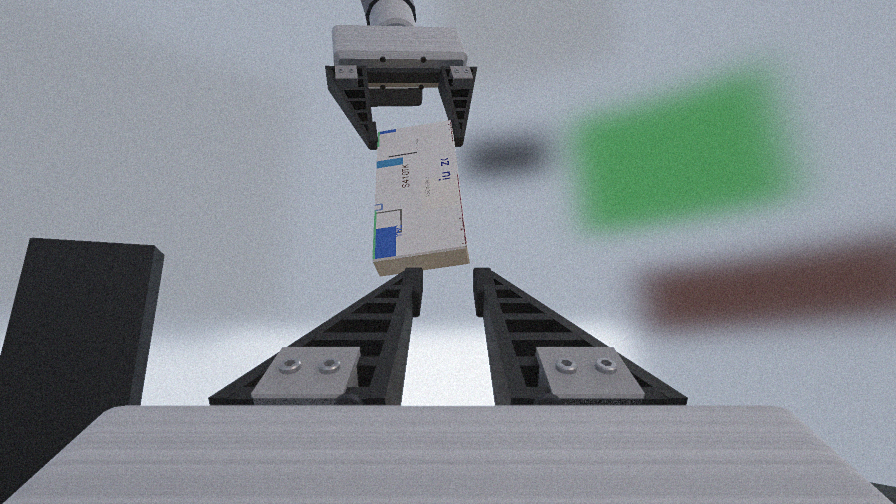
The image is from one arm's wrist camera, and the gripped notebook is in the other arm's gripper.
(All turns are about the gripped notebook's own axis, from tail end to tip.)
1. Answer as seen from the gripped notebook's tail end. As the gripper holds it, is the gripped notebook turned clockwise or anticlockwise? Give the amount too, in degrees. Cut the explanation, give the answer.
clockwise, 15 degrees
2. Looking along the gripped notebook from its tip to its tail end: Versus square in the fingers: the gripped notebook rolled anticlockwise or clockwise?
anticlockwise
